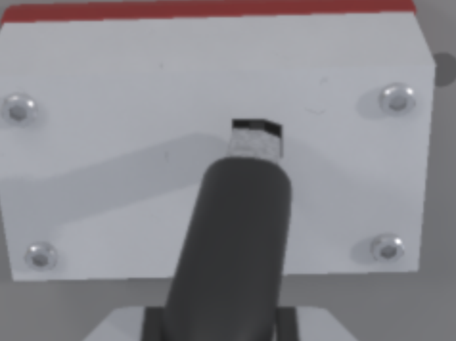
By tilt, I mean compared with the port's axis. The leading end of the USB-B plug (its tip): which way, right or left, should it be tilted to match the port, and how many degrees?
Left, 8.4°
